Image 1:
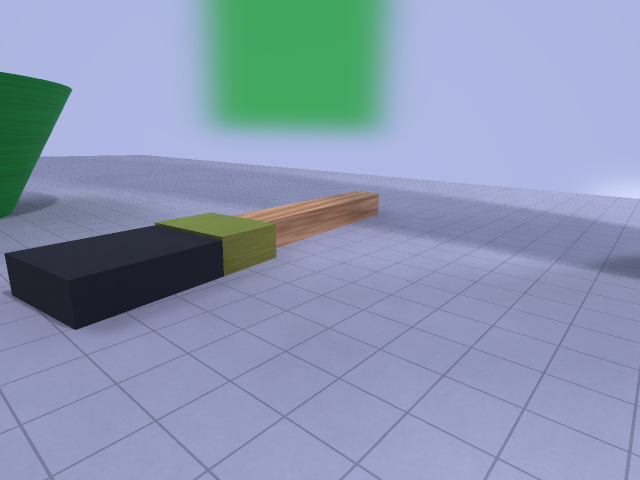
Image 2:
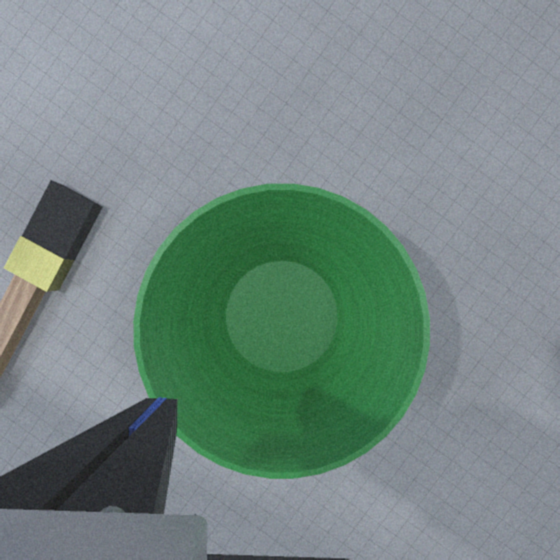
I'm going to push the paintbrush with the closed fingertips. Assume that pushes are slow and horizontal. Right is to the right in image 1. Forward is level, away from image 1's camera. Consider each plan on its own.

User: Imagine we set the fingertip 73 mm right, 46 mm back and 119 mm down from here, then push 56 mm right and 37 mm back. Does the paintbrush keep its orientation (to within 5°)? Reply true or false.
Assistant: false

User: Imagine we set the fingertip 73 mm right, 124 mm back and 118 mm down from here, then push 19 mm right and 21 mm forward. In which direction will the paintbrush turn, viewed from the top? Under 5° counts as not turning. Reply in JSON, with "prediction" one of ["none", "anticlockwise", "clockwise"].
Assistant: {"prediction": "none"}

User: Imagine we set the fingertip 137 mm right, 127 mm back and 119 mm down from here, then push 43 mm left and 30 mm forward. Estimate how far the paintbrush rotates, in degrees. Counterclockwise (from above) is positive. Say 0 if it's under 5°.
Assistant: -19

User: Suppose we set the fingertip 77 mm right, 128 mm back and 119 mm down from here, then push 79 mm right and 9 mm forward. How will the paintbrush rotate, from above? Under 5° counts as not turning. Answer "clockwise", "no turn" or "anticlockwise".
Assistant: anticlockwise

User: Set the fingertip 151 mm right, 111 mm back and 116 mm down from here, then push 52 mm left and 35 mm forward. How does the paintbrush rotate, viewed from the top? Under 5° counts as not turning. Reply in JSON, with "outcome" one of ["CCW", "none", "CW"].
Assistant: {"outcome": "CW"}

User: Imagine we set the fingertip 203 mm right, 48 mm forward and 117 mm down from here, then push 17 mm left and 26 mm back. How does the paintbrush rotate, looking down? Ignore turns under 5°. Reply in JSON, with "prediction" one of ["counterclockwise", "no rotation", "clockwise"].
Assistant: {"prediction": "no rotation"}

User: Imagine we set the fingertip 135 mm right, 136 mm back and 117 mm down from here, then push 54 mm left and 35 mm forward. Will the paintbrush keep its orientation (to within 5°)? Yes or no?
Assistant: No

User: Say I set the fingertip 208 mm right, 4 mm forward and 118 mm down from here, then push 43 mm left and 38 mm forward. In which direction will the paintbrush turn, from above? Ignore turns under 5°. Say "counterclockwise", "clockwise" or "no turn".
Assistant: counterclockwise

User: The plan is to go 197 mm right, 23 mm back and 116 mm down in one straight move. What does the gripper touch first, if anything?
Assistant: Nothing
